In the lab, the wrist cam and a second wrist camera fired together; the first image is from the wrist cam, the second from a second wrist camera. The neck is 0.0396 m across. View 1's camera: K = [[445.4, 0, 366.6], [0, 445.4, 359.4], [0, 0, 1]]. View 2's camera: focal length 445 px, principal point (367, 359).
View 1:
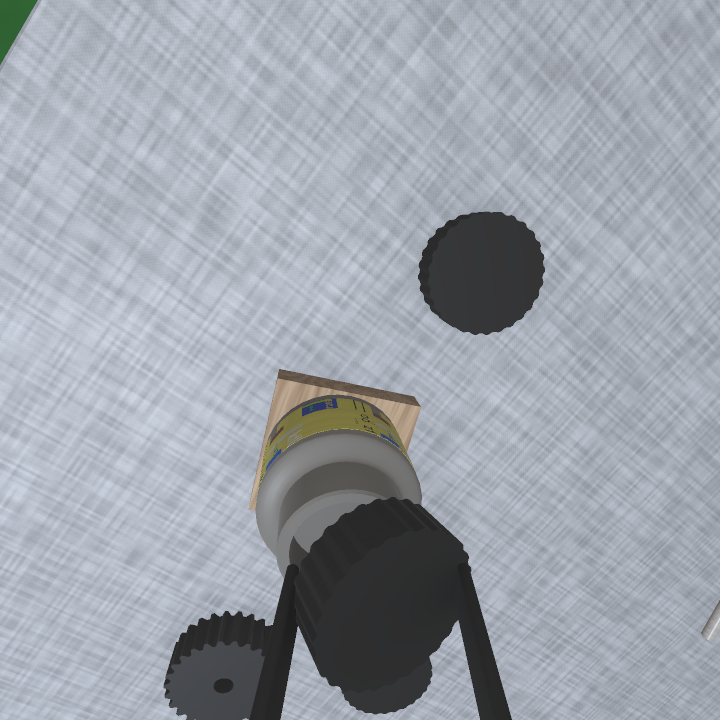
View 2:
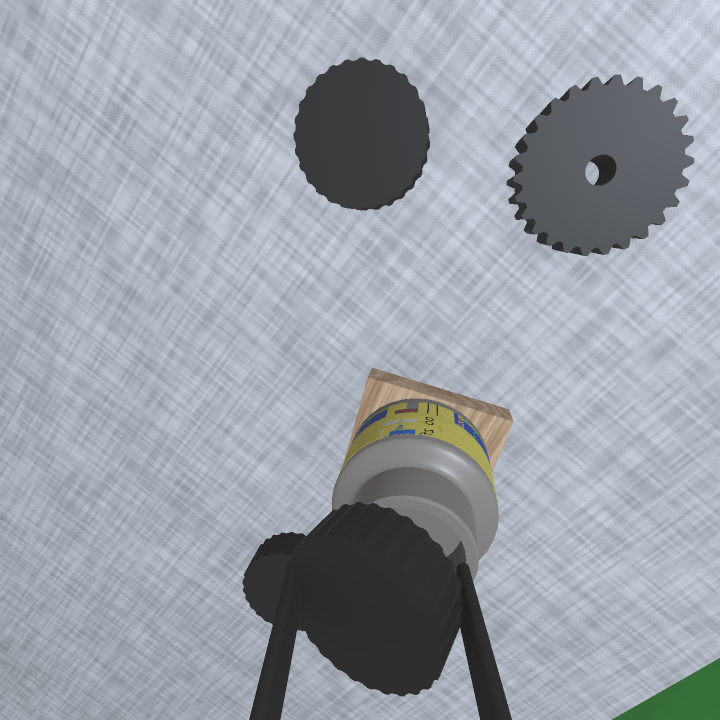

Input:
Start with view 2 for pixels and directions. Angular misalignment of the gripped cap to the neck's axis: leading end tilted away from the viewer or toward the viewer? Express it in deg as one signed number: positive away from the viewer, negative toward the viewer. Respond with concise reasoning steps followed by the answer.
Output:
Leading end at (384, 576)
10 mm back along its center line: (366, 603)
If it were straight, that would be at (379, 606)
The difference has a component of 1.2 px away from the viewer
At about 3.13 px/mm, that's 1.2 / 3.13 = 0.4 mm
Its back end leans asin(0.4 / 10) = 2° that way, so its leading end points toward the viewer
Answer: -2
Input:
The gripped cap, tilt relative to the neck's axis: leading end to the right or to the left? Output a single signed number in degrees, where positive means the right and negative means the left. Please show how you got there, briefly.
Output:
Leading end at (384, 576)
10 mm back along its center line: (366, 603)
If it were straight, that would be at (379, 606)
The difference has a component of 13.6 px to the left
At about 4.01 px/mm, that's 13.6 / 4.01 = 3.4 mm
Its back end leans asin(3.4 / 10) = 20° that way, so its leading end points to the right
Answer: 20
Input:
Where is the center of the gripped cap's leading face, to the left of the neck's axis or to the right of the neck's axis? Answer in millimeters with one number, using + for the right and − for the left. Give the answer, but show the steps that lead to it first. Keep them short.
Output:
Leading end at (384, 576), neck at (408, 557)
Gap along the axis ≈ 8.6 mm
Pushed straight on, it lands at (388, 553)
Its miss has a component of 20.5 px to the left
Scale that way ≈ 3.51 px/mm
Offset = 20.5 / 3.51 = 5.8 mm
Answer: -5.8
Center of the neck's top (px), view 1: (346, 551)
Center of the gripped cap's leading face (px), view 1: (371, 572)
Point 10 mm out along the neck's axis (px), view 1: (349, 577)
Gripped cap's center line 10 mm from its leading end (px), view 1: (389, 598)
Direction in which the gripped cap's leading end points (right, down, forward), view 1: [-0.47, -0.25, 0.85]
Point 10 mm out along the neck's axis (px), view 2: (405, 583)
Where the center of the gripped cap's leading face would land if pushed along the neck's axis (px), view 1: (366, 550)
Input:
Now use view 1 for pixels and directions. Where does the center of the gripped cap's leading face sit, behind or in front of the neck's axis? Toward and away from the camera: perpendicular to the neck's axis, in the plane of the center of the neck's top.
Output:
Behind
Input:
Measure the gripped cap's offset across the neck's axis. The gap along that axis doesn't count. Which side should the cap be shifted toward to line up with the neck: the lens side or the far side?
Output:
the lens side
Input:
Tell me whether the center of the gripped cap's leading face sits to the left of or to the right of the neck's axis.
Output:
Right
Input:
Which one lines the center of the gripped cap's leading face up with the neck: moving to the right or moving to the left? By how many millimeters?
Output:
Left, 5.8 mm
